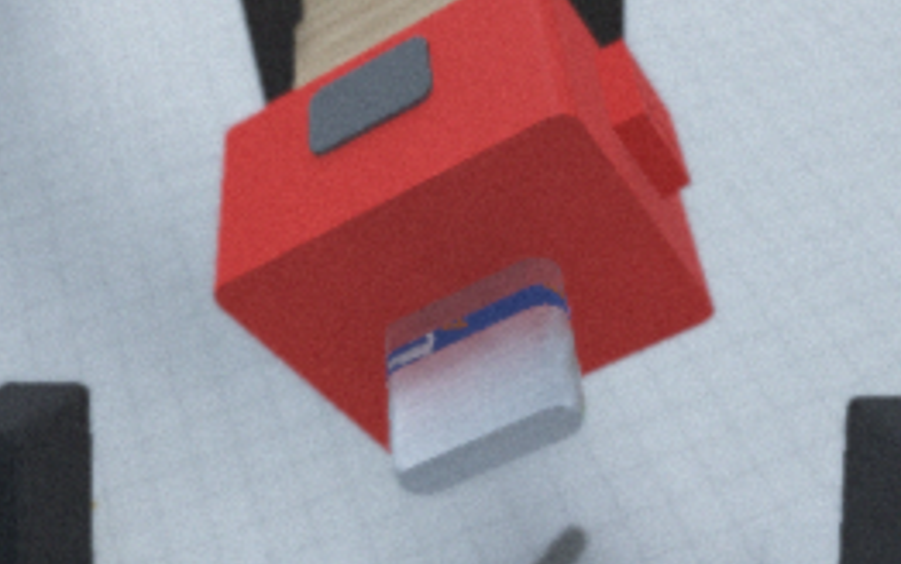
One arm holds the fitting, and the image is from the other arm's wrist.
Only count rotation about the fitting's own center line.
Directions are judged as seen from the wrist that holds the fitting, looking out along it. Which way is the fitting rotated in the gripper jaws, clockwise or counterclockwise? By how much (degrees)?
26° clockwise
